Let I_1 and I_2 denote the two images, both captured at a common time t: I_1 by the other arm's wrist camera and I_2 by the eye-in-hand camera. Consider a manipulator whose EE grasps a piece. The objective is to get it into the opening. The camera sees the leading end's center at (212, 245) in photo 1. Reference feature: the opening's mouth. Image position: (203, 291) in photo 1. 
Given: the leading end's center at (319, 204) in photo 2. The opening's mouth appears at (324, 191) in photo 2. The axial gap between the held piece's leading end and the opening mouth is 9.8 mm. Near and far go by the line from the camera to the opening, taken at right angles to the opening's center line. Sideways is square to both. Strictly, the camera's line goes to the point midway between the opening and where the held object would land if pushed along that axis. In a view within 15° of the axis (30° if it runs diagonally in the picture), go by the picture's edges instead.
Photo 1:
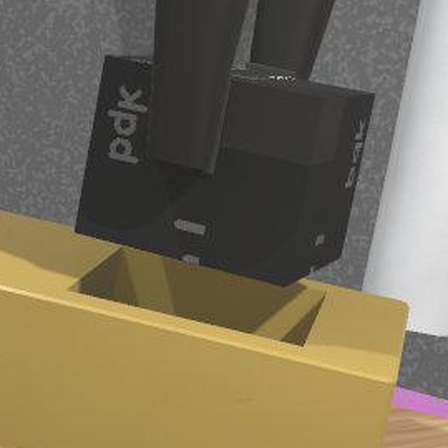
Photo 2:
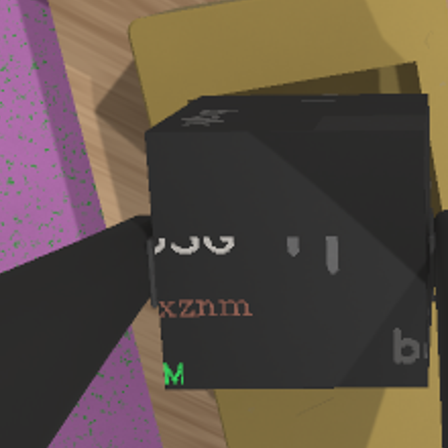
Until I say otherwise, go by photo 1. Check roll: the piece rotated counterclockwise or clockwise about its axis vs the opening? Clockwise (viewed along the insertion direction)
clockwise
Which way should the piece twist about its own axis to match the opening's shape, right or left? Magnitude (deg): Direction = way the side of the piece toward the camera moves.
right, 9 degrees
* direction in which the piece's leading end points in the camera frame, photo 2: [0.00, -0.23, 0.97]
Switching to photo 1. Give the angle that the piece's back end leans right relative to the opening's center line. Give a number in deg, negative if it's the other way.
0
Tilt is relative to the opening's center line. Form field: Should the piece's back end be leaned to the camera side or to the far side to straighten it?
The back end should be leaned 2° to the camera side.
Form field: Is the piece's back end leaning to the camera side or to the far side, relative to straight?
The back end leans 2° to the far side.
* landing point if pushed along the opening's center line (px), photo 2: (324, 191)
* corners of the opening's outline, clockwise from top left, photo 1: (65, 290), (122, 246), (327, 292), (303, 346)
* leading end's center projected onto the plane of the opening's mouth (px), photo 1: (203, 291)
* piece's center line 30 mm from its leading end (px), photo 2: (295, 252)
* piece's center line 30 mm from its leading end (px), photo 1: (240, 102)
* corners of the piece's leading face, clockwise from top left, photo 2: (201, 95), (428, 93), (432, 307), (215, 309)
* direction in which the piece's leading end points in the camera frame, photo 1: [-0.16, 0.97, 0.18]
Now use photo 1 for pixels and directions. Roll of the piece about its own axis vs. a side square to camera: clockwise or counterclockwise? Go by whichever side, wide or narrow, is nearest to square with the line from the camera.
clockwise
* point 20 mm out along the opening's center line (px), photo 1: (221, 198)
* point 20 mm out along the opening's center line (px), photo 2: (314, 218)
